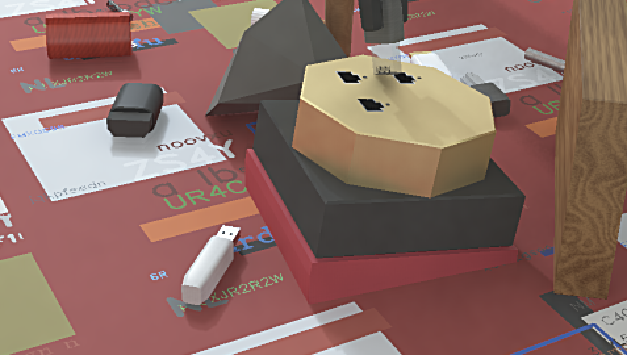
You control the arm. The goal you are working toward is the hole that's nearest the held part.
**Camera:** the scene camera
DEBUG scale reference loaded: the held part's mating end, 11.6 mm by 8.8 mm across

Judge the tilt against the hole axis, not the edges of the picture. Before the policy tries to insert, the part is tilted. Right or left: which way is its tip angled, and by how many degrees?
Right, 17 degrees

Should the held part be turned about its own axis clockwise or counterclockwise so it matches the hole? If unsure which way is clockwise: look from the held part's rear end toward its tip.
clockwise

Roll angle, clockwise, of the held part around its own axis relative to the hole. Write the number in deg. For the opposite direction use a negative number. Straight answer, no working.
-33

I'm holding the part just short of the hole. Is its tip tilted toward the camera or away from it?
Toward the camera.

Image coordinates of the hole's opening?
(402, 78)

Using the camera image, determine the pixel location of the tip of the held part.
(387, 73)

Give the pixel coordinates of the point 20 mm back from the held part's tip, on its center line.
(383, 31)

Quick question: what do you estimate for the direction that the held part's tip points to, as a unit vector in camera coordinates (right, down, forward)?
[0.08, 0.98, 0.20]

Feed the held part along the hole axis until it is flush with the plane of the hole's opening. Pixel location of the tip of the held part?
(386, 77)
